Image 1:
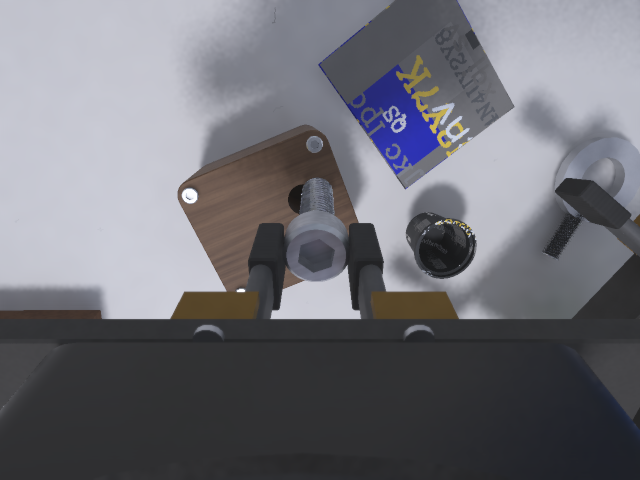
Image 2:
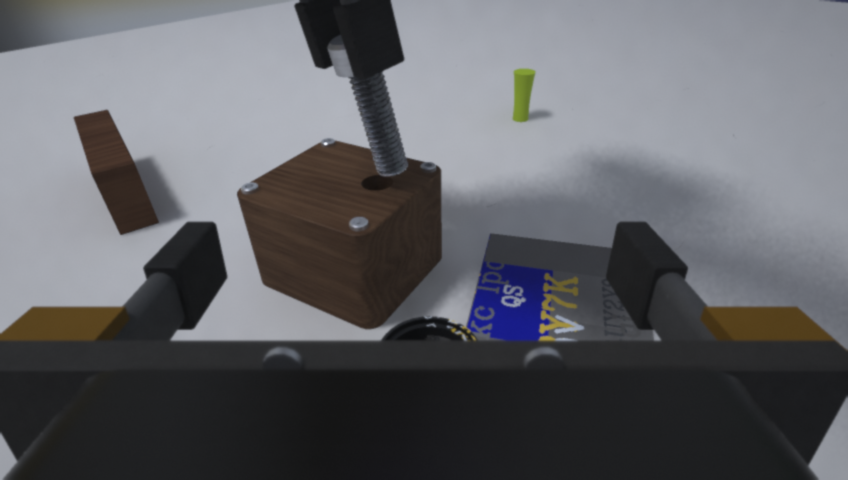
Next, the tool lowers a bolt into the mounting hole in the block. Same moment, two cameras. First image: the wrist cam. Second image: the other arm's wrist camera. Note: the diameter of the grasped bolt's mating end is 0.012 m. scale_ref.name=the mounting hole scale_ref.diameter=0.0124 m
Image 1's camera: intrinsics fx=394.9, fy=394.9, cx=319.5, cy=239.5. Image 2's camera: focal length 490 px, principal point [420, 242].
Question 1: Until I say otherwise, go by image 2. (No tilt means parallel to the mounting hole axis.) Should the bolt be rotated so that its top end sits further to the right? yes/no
yes

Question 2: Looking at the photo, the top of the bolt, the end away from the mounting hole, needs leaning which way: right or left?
right

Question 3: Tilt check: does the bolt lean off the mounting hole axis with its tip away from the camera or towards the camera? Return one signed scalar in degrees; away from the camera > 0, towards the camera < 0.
0

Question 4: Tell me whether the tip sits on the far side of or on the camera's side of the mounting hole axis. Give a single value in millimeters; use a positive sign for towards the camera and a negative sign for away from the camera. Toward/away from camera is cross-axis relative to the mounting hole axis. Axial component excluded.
1.9

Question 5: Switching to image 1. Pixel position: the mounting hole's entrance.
[303, 199]

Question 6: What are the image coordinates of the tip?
[317, 191]

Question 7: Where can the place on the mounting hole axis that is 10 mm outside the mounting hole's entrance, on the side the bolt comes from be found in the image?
[305, 205]

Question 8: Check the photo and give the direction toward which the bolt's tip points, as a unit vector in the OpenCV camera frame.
[0.00, -0.47, 0.88]

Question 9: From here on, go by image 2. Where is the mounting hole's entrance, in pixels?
[377, 182]

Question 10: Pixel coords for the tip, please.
[392, 168]

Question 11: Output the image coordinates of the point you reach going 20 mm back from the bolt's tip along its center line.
[378, 119]

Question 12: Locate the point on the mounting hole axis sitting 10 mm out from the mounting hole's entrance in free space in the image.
[375, 158]

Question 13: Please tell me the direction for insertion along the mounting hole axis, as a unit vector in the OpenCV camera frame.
[0.03, 0.81, 0.58]

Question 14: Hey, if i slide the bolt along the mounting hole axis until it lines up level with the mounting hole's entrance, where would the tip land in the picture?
[394, 183]

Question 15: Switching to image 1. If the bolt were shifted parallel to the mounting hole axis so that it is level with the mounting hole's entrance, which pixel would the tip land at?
[315, 188]
